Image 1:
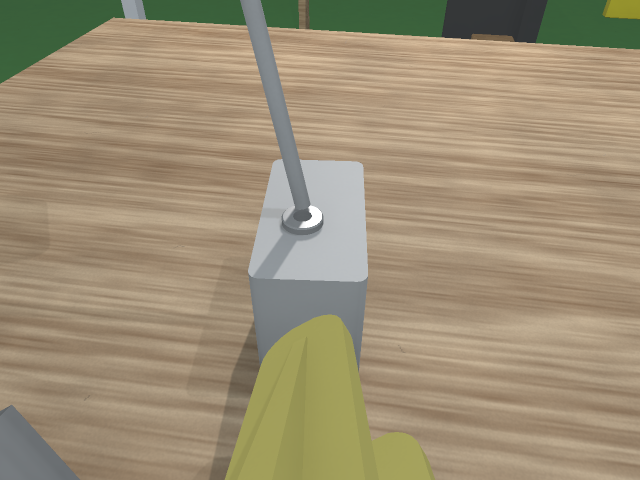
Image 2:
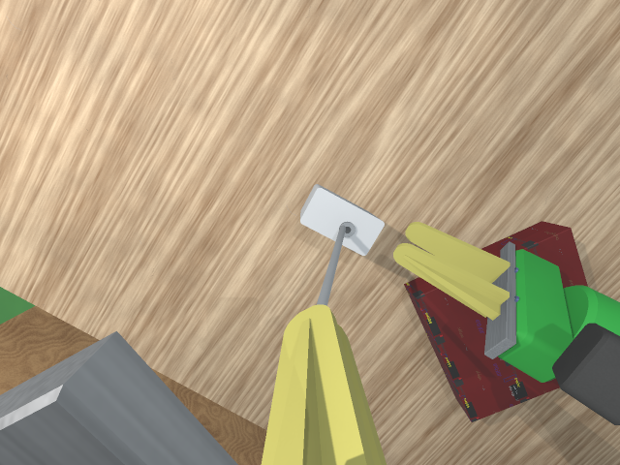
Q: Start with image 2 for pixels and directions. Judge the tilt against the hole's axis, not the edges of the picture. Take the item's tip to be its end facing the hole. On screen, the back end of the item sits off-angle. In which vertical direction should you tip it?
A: Up
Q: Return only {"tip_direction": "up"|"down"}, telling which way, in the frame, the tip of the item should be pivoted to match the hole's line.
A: {"tip_direction": "down"}
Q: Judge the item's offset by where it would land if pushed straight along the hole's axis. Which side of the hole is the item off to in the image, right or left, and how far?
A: Left, 3.6 mm
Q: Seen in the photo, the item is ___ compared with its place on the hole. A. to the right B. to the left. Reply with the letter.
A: B
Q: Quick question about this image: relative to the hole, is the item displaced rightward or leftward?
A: It's displaced leftward.
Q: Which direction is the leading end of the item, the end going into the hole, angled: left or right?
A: right
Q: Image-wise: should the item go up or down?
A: Down
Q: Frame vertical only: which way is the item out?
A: Toward the top
